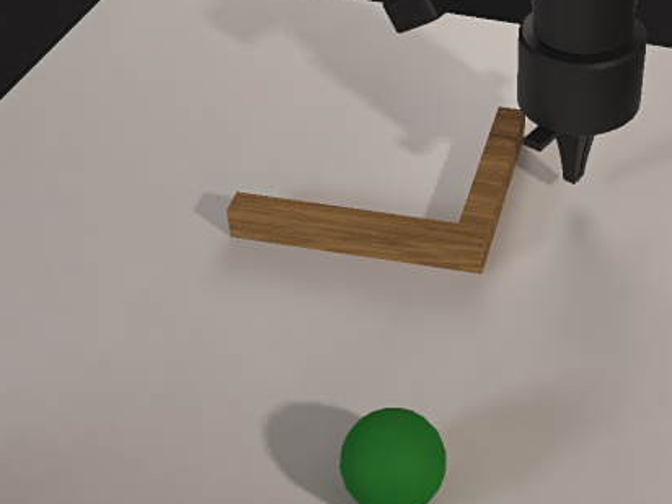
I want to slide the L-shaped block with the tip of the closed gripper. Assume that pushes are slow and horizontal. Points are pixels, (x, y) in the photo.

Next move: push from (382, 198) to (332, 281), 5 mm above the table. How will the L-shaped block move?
It slides, and turns counterclockwise by about 15° (seen from above).
